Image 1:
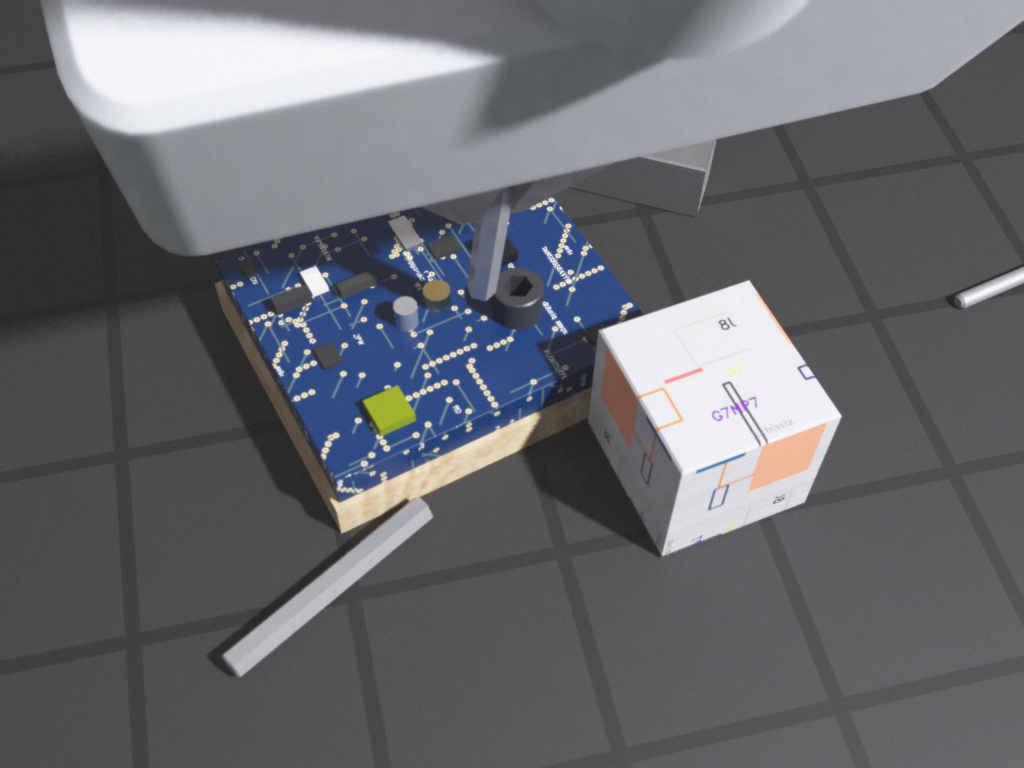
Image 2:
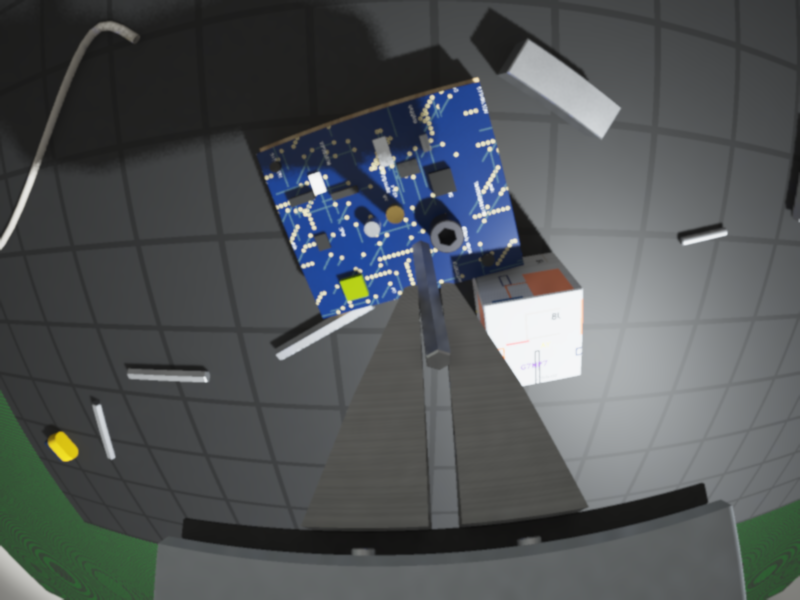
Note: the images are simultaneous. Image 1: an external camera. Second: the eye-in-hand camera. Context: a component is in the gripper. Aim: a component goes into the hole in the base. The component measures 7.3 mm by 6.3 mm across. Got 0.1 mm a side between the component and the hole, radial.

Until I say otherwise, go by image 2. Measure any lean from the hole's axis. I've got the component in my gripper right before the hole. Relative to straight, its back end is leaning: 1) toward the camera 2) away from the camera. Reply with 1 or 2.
2

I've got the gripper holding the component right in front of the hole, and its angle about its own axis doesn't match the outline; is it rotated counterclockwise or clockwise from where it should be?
It's rotated 11° clockwise from where it should be.

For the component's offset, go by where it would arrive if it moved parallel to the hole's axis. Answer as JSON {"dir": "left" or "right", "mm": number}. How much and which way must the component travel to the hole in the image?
{"dir": "right", "mm": 10.3}

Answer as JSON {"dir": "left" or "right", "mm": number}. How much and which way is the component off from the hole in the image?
{"dir": "left", "mm": 10.3}

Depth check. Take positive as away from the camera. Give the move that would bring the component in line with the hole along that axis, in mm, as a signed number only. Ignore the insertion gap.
-1.3

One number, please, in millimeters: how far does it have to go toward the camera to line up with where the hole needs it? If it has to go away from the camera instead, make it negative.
+1.3 mm
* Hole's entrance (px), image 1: (518, 285)
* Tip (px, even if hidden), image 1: (481, 289)
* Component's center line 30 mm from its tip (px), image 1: (492, 219)
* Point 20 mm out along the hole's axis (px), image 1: (519, 232)
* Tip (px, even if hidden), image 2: (420, 248)
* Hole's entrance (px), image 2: (447, 237)
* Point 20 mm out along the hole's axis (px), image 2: (451, 255)
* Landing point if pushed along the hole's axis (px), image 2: (420, 244)
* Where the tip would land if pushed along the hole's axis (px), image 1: (481, 301)

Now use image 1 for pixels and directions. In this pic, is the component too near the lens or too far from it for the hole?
Too near

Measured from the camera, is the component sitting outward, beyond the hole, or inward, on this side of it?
Inward
